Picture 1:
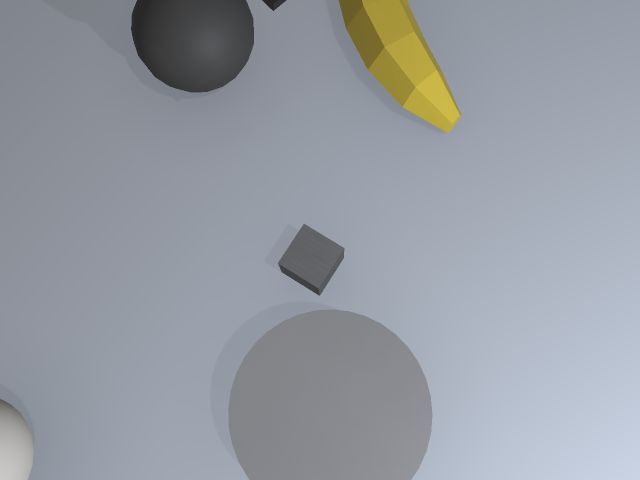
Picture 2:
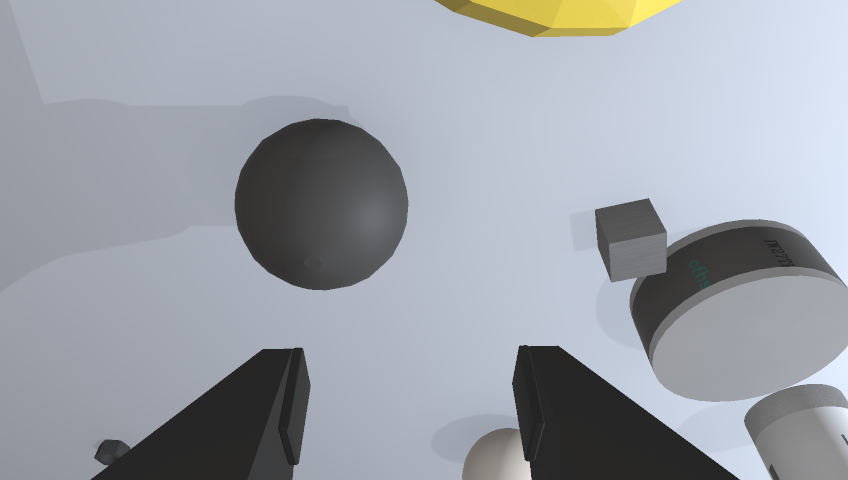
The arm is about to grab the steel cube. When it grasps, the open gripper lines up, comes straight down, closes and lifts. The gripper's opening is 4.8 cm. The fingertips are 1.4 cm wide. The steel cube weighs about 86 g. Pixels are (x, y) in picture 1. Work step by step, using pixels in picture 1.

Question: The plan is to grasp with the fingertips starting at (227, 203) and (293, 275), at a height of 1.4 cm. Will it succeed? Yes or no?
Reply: Way in: a finger hits the steel cube at (305, 265).
Answer: No
